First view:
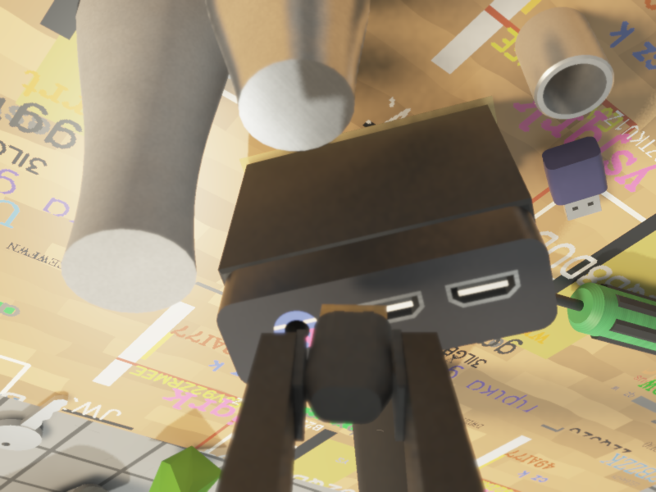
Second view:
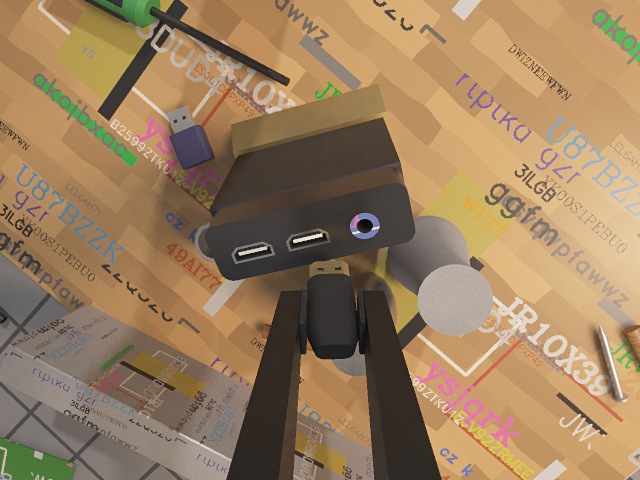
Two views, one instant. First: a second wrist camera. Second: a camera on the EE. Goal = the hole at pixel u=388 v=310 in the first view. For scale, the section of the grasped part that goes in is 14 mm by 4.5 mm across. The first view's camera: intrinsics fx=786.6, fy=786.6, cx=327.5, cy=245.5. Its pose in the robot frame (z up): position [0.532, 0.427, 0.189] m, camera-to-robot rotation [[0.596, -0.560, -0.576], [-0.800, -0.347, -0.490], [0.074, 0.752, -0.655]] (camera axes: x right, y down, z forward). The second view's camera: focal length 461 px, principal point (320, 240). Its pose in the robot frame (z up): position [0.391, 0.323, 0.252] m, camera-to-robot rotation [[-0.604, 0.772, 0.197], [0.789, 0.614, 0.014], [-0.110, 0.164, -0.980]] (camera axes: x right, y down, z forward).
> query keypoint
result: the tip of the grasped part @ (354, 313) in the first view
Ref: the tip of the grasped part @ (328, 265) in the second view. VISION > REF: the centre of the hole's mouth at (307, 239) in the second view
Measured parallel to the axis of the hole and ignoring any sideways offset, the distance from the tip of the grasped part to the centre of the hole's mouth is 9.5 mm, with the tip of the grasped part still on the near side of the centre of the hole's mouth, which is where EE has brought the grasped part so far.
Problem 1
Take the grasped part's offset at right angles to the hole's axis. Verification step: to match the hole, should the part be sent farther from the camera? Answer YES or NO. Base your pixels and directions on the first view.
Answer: YES

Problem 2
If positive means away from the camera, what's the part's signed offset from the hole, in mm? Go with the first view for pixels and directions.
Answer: -6.0 mm

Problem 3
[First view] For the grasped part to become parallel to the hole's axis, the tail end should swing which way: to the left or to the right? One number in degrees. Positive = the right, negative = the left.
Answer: +2

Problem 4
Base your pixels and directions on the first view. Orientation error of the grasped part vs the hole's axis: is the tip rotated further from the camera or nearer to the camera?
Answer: Further

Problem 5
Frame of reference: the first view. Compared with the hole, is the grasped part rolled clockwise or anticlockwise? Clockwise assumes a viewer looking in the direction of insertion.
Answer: Clockwise

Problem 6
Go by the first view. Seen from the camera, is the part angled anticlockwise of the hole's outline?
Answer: No
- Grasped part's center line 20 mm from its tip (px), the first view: (350, 356)
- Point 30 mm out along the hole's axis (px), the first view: (396, 396)
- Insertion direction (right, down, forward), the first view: [0.02, -0.49, 0.87]
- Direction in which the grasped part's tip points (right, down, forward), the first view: [0.07, -0.33, 0.94]
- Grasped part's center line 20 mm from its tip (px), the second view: (331, 306)
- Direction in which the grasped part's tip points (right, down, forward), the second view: [-0.03, -0.63, 0.77]
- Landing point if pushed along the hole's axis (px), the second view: (328, 252)
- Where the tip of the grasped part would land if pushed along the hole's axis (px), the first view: (354, 290)

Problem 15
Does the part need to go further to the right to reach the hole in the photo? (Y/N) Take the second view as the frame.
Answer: N

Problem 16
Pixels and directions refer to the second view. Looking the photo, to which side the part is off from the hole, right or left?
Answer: Right
